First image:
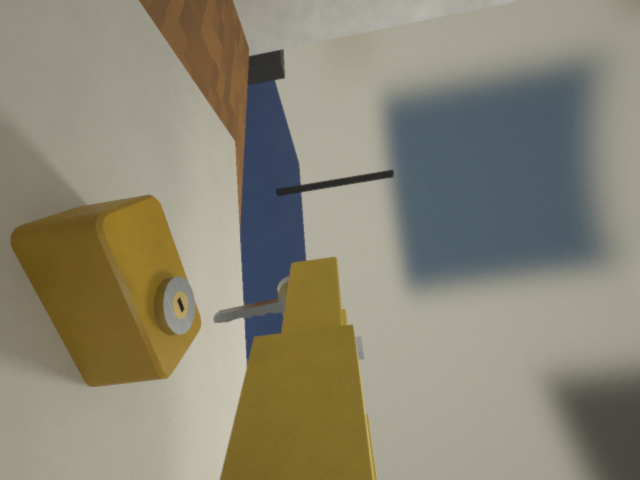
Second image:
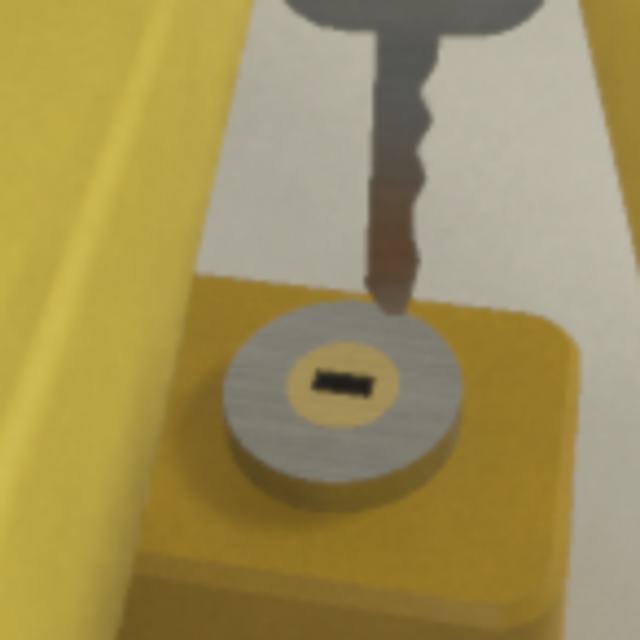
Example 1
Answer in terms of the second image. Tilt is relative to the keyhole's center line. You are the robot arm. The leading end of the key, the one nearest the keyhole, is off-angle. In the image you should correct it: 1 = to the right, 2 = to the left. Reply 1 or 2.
1

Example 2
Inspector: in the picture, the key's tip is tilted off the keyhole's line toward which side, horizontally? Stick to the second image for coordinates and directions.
Left

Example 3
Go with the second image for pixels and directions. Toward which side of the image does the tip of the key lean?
Left

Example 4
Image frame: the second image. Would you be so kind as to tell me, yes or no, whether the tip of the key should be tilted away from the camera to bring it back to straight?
Yes

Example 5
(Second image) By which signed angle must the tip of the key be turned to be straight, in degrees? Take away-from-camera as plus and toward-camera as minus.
+10°

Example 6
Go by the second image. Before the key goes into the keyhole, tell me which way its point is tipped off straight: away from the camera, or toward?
Toward

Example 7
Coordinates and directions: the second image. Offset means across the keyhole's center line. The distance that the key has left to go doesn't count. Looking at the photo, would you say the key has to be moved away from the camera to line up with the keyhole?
Yes

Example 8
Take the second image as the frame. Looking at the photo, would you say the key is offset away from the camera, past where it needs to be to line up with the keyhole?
No

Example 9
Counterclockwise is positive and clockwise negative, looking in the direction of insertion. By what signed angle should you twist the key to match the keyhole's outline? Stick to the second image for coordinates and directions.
-10°

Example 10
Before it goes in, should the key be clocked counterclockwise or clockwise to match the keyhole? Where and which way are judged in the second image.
clockwise

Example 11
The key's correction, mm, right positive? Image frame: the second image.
-5.6 mm

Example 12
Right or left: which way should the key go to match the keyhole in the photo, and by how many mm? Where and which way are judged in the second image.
Left, 5.6 mm
